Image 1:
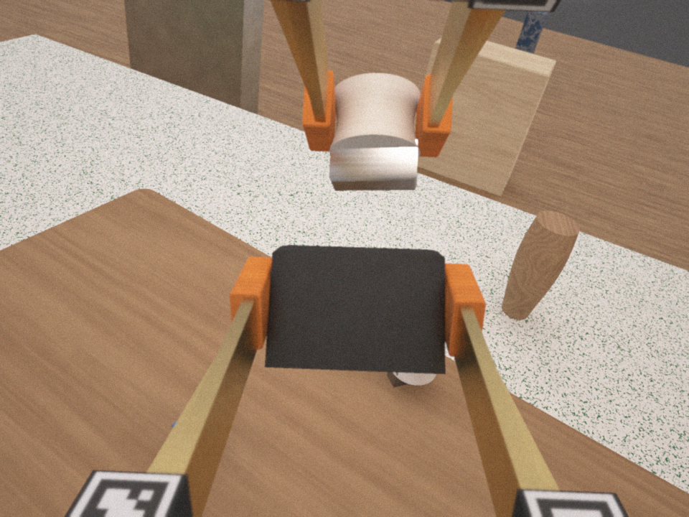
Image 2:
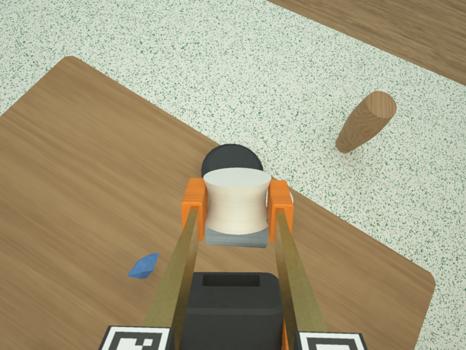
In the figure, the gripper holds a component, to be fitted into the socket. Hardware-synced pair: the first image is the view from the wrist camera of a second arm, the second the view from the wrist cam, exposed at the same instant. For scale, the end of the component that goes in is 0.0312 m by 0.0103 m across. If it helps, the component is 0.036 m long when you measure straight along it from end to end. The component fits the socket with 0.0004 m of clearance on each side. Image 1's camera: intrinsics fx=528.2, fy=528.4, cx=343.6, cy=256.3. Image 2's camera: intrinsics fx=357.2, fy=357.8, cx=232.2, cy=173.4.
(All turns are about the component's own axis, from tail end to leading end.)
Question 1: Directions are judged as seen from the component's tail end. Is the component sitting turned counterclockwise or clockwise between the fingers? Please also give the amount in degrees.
Clockwise, 6 degrees
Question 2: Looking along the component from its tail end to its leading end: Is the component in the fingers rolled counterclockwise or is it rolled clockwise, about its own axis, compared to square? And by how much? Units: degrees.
Clockwise, 6 degrees
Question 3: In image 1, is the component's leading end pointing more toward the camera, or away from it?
Toward
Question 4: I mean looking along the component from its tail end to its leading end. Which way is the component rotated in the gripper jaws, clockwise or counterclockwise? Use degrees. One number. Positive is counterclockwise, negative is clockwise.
-6
